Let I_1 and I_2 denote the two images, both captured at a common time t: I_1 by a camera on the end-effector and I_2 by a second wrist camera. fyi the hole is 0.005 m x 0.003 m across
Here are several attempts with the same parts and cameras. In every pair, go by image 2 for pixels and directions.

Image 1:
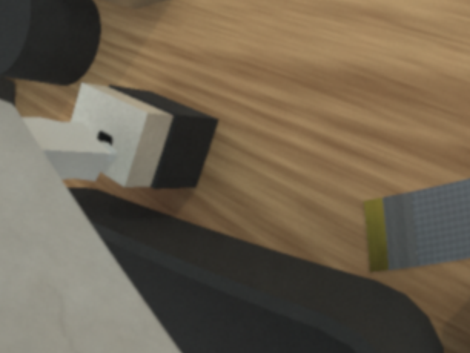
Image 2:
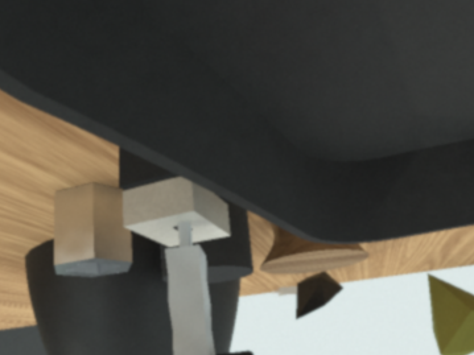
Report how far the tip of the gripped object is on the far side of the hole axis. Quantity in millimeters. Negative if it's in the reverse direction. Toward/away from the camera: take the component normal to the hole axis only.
-3.2

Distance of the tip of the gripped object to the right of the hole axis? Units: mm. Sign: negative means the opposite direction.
0.3

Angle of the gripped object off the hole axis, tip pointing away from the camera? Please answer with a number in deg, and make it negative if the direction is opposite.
0.0
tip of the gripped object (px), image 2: [184, 224]
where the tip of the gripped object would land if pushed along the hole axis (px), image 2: [184, 224]

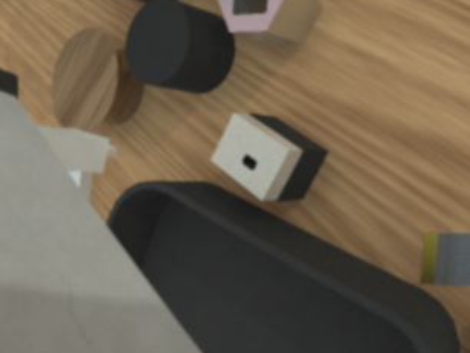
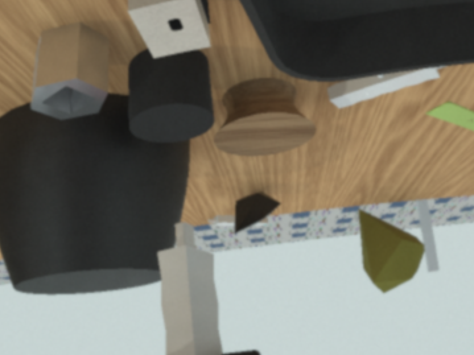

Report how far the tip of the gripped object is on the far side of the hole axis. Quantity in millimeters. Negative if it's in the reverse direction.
0.2

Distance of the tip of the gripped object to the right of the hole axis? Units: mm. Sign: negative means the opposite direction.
-1.3

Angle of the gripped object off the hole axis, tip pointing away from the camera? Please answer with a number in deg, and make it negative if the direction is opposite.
3.2
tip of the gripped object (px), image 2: [184, 225]
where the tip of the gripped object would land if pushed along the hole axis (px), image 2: [170, 25]

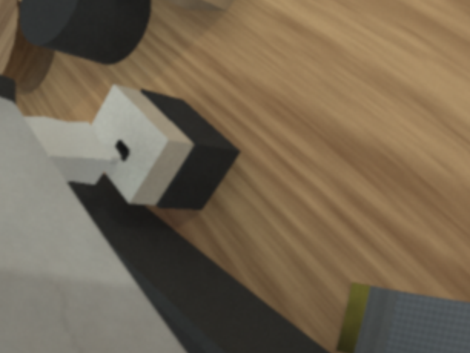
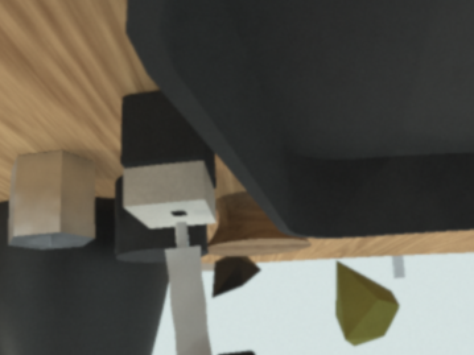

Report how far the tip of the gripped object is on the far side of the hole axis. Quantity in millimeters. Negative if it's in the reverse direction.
-1.3

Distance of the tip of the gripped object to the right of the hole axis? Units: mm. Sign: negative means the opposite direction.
0.3

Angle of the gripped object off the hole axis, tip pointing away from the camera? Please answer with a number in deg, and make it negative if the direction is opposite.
2.3
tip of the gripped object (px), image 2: [180, 224]
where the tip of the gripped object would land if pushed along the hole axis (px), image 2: [180, 212]

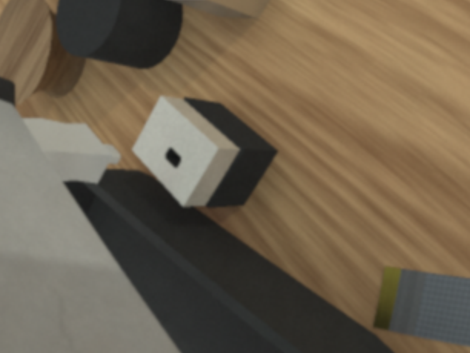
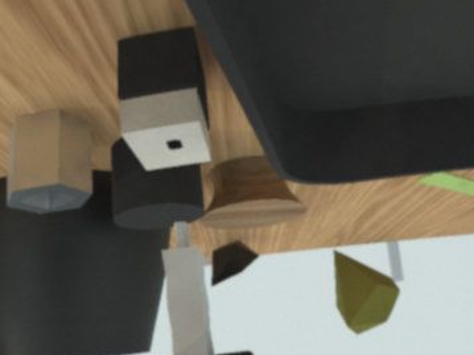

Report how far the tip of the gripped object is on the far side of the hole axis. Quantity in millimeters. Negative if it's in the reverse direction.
0.0

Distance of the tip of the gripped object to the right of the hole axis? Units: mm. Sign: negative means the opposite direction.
0.0

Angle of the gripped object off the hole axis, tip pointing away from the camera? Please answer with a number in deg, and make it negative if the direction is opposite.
0.0
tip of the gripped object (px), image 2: [181, 224]
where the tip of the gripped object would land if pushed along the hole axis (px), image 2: [174, 144]

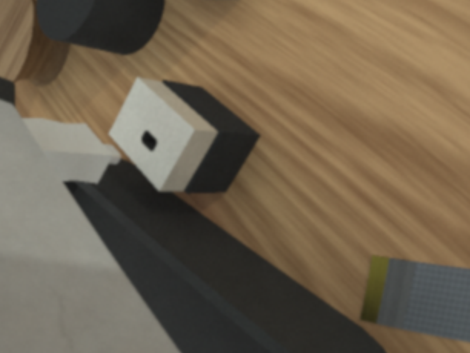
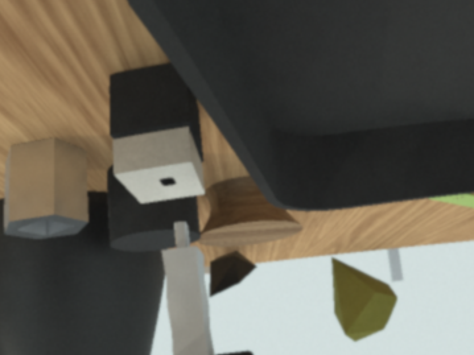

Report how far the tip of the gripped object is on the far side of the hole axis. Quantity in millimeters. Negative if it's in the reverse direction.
-2.9

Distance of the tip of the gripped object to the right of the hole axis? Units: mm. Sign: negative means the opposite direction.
2.0

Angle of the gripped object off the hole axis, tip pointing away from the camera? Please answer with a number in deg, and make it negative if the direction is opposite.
0.1
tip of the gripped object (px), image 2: [181, 224]
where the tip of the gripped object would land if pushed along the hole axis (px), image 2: [176, 176]
